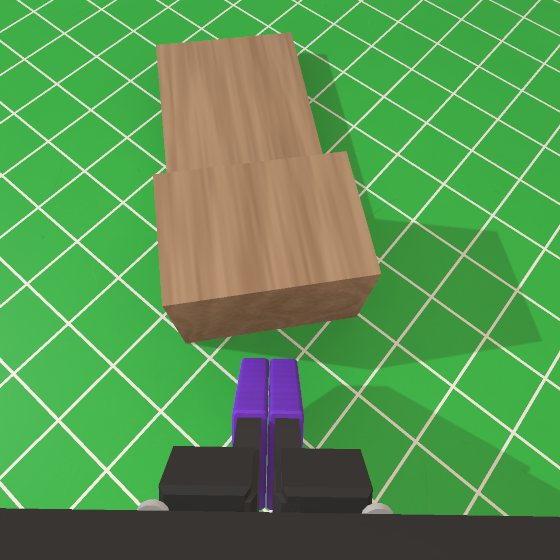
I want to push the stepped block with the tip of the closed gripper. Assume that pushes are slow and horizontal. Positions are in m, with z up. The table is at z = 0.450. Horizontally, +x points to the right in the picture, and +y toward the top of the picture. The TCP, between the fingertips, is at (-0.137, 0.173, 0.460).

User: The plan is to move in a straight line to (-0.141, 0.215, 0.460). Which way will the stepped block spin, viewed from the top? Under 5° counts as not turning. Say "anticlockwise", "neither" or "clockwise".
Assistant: neither

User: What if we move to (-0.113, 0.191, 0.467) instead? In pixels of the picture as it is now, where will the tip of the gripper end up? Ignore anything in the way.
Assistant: (354, 331)

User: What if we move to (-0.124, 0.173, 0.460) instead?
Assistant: (314, 398)

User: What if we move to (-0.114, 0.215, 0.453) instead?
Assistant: (337, 274)
